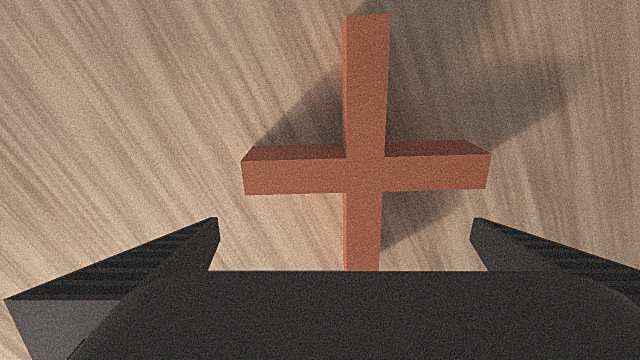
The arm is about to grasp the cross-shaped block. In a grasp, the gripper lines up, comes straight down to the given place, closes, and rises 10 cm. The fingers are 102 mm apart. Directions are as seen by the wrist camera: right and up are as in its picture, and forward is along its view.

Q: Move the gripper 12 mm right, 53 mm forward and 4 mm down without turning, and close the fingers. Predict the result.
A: It's held firmly, and lifts cleanly.
